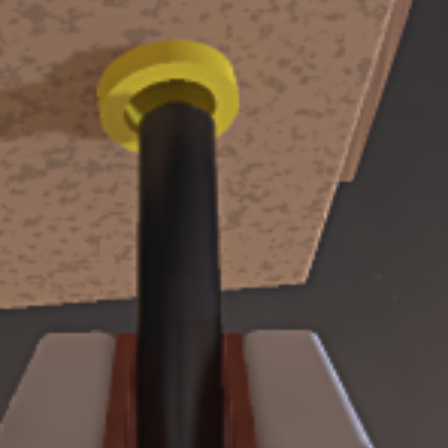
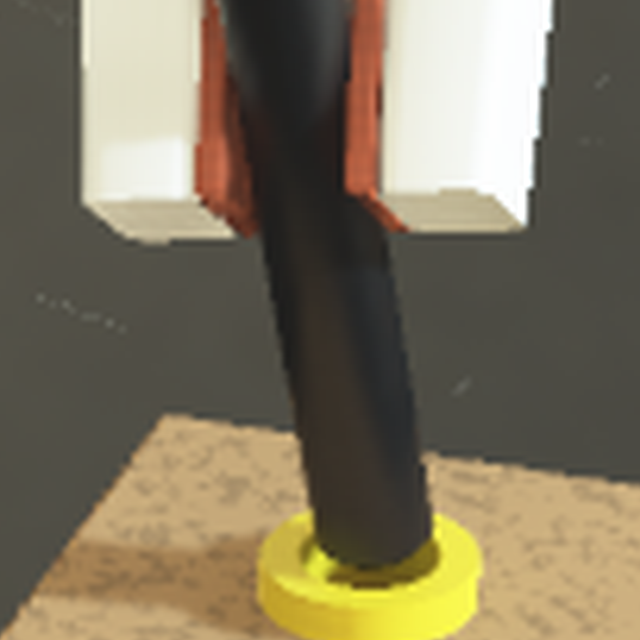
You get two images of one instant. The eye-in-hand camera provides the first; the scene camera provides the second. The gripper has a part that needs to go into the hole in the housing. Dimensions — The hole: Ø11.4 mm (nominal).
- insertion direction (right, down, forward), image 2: [0.06, 0.86, 0.51]
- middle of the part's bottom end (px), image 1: (176, 115)
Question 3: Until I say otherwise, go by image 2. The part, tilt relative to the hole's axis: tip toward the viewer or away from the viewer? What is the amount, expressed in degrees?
6 deg away
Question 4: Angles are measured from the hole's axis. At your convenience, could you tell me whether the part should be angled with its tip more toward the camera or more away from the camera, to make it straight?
Toward
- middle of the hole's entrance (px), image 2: (369, 554)
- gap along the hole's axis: 1 mm
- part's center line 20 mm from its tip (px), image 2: (340, 337)
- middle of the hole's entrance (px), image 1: (170, 110)
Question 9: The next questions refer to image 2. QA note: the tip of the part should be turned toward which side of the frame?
Left
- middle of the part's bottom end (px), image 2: (377, 548)
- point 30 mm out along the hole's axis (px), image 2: (376, 212)
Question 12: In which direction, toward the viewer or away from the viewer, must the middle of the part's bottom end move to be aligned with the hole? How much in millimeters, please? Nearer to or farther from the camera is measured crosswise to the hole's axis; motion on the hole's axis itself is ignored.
0 mm
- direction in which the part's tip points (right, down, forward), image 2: [0.23, 0.79, 0.56]
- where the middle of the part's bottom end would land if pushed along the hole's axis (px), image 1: (175, 110)
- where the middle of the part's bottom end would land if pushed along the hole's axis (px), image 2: (377, 556)
